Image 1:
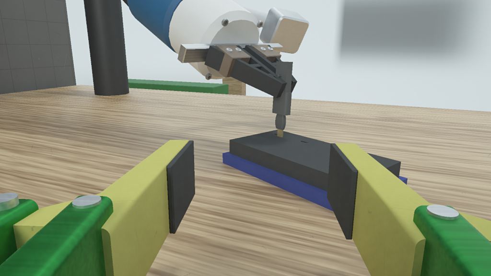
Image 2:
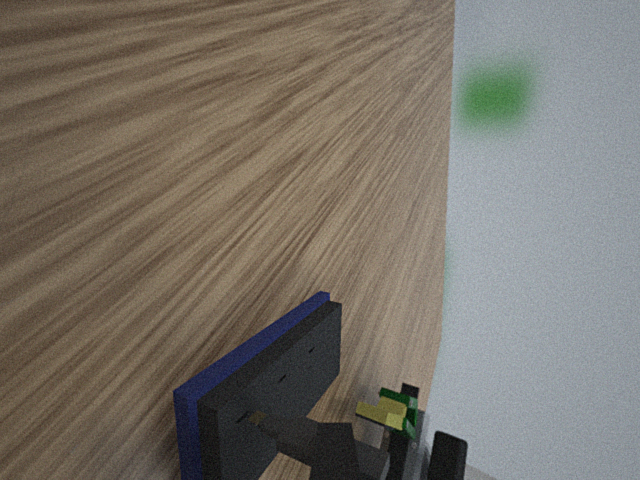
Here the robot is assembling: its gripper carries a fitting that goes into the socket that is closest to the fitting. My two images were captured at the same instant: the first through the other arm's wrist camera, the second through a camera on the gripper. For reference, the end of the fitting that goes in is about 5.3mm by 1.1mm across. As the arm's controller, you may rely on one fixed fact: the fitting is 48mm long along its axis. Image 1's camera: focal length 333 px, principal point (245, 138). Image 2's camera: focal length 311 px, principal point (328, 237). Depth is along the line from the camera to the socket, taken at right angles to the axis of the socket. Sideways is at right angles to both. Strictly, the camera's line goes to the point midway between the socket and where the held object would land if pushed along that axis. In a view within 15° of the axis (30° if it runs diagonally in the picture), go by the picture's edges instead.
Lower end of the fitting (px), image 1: (279, 136)
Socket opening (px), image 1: (277, 134)
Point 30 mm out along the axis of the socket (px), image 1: (279, 90)
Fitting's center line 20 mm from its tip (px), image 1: (281, 106)
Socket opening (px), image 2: (242, 417)
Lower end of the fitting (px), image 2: (252, 416)
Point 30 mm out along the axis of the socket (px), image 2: (319, 456)
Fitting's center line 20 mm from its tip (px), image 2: (299, 436)
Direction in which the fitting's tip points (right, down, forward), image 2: [-0.89, -0.07, 0.46]
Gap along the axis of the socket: 0.1 mm
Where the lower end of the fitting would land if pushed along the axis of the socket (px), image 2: (252, 415)
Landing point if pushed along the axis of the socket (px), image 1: (279, 136)

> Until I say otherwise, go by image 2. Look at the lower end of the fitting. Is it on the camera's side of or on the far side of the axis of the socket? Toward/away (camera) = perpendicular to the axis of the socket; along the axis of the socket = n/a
Far side

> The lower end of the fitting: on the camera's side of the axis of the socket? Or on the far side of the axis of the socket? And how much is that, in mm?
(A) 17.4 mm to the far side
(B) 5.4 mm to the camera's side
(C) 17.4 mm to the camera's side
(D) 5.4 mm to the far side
D

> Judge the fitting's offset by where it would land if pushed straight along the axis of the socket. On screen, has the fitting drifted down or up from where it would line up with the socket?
Up

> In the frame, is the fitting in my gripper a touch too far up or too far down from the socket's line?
up

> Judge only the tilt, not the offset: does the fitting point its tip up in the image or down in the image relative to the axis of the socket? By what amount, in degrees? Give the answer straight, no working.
2 deg down

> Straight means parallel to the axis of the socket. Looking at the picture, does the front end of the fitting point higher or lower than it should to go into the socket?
lower

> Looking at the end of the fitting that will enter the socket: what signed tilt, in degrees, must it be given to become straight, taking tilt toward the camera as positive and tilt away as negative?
2°

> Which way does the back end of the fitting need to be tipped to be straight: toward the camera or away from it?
The back end needs to be tipped away from the camera.

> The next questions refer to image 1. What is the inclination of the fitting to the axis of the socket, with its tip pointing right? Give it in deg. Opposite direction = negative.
-2

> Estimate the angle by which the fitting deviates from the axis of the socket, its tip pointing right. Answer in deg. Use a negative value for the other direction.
-2
